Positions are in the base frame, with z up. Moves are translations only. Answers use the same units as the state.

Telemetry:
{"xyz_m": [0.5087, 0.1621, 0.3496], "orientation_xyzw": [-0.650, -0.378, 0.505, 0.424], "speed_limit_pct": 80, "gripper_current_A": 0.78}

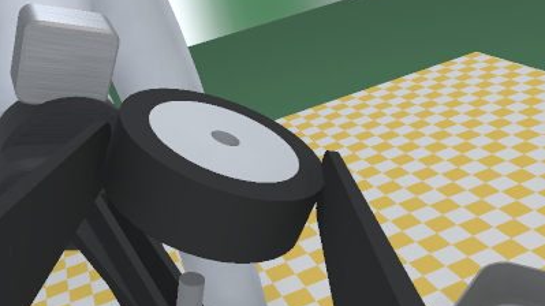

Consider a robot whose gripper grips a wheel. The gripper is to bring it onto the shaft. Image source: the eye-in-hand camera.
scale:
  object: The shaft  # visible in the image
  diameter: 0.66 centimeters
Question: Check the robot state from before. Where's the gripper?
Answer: [0.5087, 0.1621, 0.3496]
